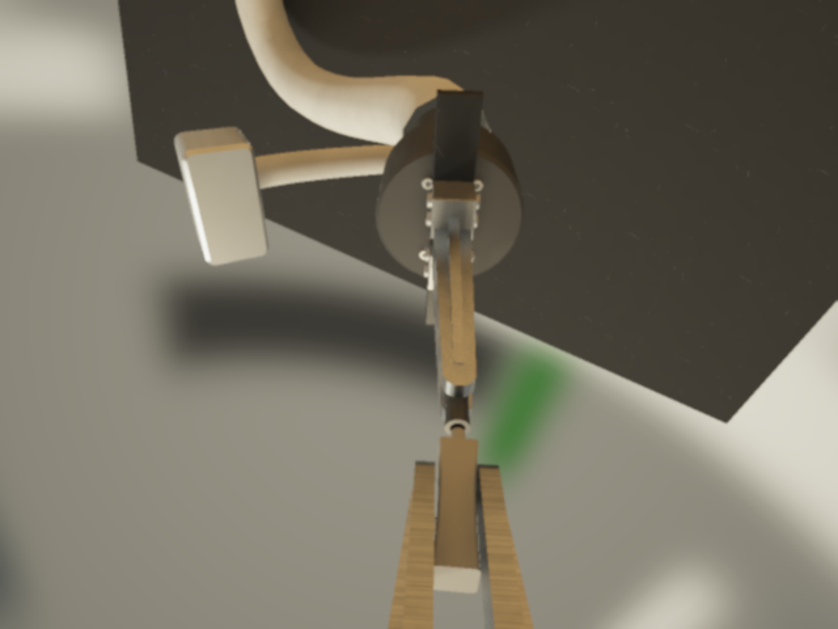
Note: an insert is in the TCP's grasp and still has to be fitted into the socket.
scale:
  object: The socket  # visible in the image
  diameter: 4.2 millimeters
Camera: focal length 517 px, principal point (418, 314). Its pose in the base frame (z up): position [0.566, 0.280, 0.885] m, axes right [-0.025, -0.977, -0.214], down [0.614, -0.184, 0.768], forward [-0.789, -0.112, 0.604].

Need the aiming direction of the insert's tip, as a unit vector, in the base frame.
[-1.00, -0.06, 0.00]
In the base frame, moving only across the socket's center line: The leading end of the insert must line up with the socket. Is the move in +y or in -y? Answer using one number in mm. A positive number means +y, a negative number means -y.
-0.4
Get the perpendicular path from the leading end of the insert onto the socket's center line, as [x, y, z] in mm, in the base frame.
[0.0, -0.4, 1.7]
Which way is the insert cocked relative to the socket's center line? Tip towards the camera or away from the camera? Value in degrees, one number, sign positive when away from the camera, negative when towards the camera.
+1
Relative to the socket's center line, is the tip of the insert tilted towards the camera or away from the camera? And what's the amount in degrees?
1 deg away
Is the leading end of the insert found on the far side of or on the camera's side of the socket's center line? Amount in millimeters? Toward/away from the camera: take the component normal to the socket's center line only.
1.8 mm to the camera's side
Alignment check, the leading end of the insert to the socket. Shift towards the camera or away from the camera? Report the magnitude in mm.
1.8 mm away
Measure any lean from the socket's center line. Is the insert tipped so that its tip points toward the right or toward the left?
Its tip points toward the right.
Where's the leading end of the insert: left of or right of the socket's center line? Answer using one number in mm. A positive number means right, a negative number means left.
+0.1
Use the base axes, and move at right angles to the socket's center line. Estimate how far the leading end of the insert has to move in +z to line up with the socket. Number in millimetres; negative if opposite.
+1.7
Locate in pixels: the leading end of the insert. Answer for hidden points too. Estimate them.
(458, 432)
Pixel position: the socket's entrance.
(457, 428)
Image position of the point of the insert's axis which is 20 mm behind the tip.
(456, 502)
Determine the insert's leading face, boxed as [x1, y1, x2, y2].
[450, 427, 465, 437]
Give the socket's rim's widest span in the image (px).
16
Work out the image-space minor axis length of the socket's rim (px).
10
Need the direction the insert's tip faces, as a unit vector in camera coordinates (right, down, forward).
[0.08, -0.60, 0.80]
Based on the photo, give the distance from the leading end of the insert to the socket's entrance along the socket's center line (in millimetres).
2.8
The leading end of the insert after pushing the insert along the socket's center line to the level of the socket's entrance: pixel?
(457, 423)
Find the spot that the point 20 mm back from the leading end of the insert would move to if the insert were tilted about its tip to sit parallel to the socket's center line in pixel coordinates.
(461, 504)
